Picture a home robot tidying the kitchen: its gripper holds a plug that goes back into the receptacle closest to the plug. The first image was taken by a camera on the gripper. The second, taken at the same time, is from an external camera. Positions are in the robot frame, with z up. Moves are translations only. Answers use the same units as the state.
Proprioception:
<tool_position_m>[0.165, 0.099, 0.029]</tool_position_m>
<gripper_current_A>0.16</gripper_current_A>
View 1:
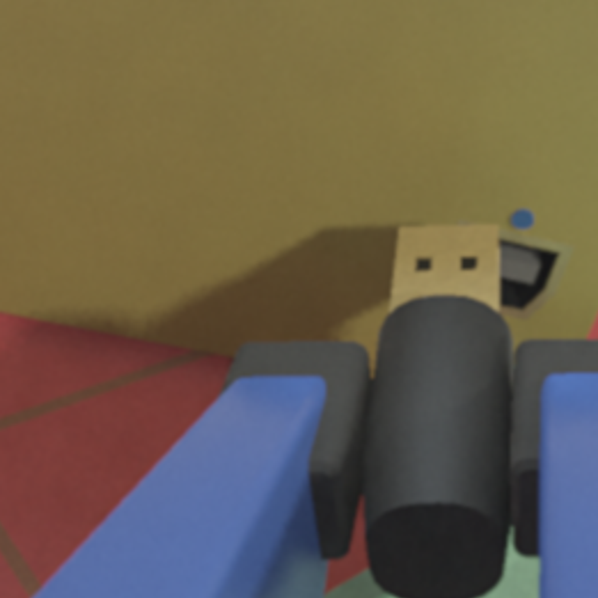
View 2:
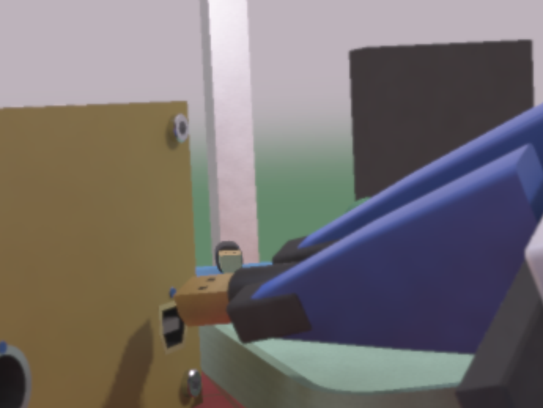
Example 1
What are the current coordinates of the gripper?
[0.165, 0.099, 0.029]
